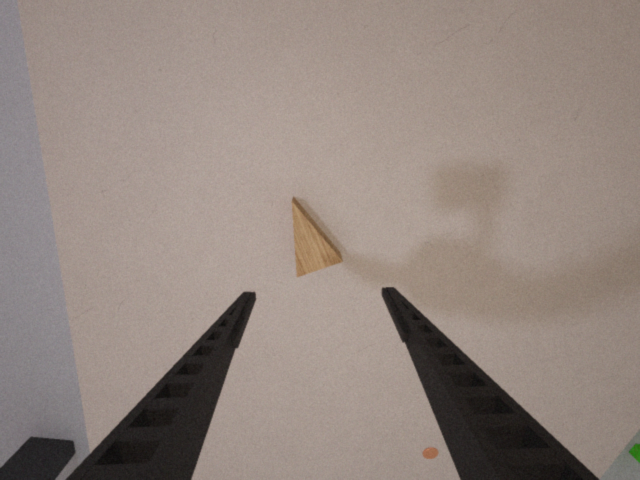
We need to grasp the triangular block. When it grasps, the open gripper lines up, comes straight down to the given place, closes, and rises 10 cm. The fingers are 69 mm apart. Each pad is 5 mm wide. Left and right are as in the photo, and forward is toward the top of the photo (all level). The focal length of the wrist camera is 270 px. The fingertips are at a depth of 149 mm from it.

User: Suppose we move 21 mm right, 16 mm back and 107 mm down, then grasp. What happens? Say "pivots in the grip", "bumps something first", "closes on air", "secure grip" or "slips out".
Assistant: bumps something first
